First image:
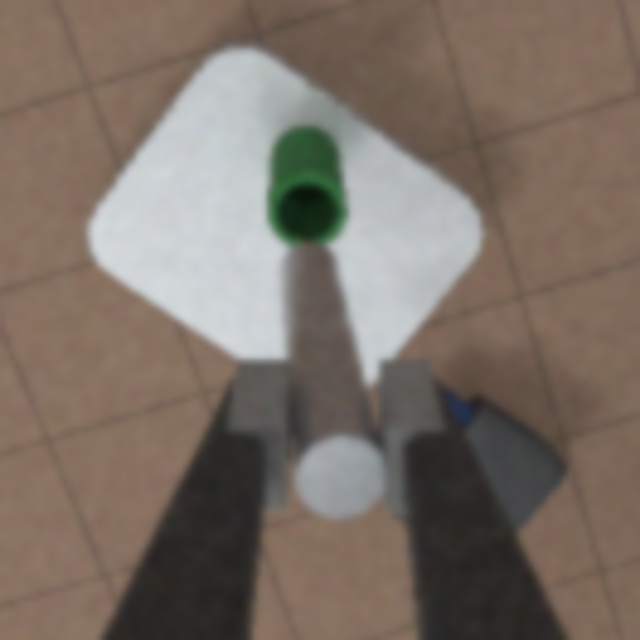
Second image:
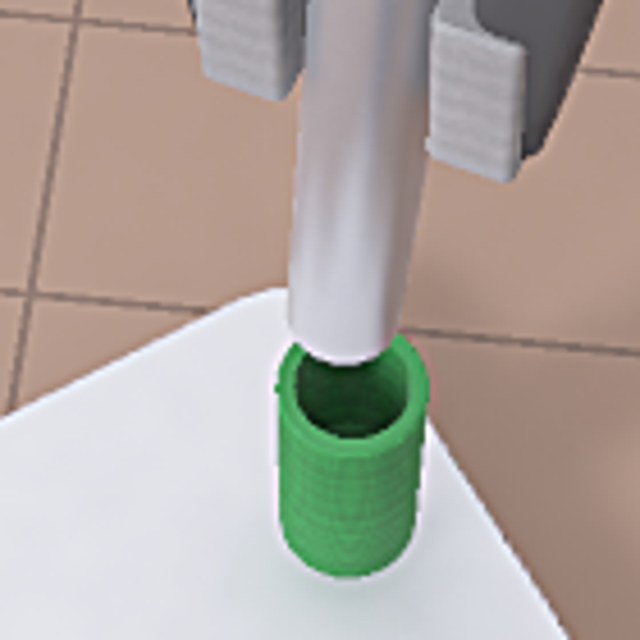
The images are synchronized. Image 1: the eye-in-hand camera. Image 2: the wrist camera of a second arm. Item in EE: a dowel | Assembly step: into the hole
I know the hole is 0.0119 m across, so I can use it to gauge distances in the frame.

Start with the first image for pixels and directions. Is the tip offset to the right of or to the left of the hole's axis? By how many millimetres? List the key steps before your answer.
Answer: Tip at (309, 271), hole at (307, 212)
Gap along the axis ≈ 21.1 mm
Pushed straight in, it lands at (307, 226)
Its miss has a component of 0.7 px to the left
Scale that way ≈ 5.28 px/mm
Offset = 0.7 / 5.28 = 0.1 mm
Final answer: Left, 0.1 mm
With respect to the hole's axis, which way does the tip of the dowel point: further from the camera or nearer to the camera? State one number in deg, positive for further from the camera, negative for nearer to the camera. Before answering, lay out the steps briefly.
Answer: If it were straight, the dowel would be seen about 23° from end-on
It's seen about 24° from end-on
Its tail end leans 24 - 23 = 1° further from the camera, so its tip points nearer to the camera
Final answer: -1
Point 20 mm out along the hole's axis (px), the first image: (309, 253)
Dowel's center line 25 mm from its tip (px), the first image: (319, 340)
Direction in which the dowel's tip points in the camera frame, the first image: [-0.09, -0.23, 0.97]
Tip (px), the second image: (343, 310)
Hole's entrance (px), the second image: (352, 385)
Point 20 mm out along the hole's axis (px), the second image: (356, 291)
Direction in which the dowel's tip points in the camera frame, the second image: [-0.08, 0.35, 0.93]
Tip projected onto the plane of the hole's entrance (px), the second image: (341, 409)
